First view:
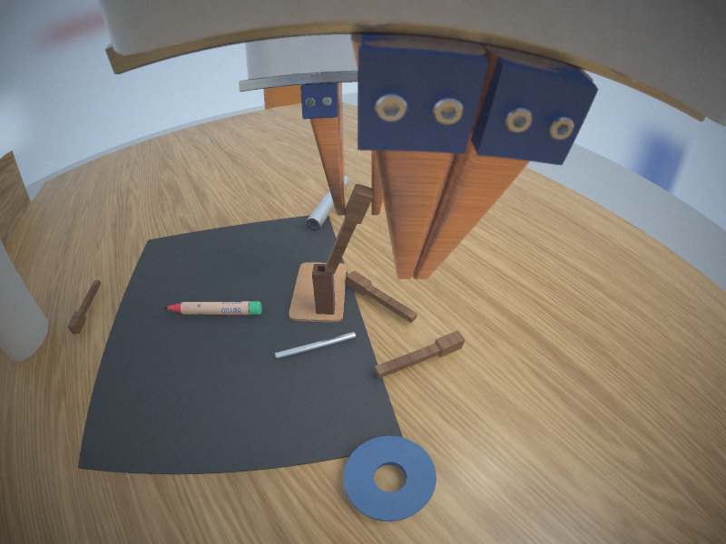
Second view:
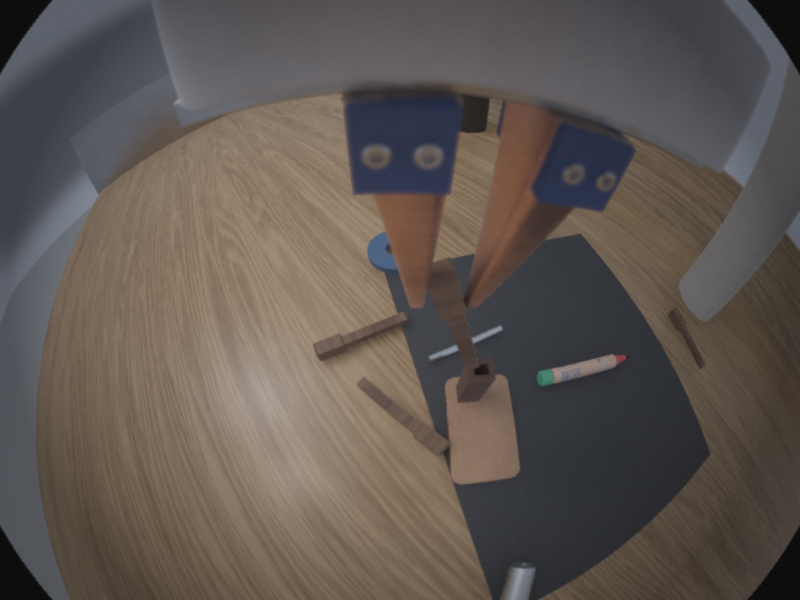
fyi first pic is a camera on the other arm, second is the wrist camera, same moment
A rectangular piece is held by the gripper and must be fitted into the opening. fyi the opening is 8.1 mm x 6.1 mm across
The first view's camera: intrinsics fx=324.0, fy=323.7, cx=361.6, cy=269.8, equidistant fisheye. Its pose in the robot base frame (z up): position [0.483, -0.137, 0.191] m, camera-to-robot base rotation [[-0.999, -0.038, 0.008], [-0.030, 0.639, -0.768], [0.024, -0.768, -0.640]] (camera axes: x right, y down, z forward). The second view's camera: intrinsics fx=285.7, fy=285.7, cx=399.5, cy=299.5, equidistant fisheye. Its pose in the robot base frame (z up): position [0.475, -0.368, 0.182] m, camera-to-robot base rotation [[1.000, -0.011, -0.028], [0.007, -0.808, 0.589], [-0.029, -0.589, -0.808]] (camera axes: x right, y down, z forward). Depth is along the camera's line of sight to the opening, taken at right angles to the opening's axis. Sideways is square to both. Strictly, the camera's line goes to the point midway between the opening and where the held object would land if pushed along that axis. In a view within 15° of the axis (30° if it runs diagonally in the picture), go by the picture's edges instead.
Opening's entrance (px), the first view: (322, 268)
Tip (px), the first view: (329, 269)
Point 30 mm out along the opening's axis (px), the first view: (320, 233)
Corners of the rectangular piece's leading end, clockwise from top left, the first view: (325, 266), (334, 268), (334, 273), (324, 271)
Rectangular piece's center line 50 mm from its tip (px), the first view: (353, 215)
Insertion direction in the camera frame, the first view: [-0.02, 0.77, 0.64]
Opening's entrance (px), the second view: (481, 369)
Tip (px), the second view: (471, 364)
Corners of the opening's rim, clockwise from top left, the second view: (473, 364), (488, 363), (489, 374), (474, 375)
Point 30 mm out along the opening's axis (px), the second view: (496, 343)
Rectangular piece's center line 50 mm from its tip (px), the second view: (451, 305)
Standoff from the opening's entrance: 0.16 cm
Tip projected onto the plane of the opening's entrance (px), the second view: (471, 365)
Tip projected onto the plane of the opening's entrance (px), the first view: (329, 271)
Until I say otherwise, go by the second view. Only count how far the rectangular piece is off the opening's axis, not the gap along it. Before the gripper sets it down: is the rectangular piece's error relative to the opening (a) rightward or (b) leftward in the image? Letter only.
b
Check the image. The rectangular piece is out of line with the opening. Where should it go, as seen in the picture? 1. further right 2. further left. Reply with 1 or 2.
1
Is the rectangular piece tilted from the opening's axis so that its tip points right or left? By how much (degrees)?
Right, 19°
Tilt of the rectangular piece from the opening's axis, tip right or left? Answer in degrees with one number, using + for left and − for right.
-19
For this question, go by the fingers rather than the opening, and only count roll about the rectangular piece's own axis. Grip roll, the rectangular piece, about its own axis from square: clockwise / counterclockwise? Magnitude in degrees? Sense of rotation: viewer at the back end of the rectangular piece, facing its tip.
Counterclockwise, 2°
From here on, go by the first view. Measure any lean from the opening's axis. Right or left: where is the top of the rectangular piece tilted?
right
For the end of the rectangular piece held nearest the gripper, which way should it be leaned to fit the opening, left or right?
left
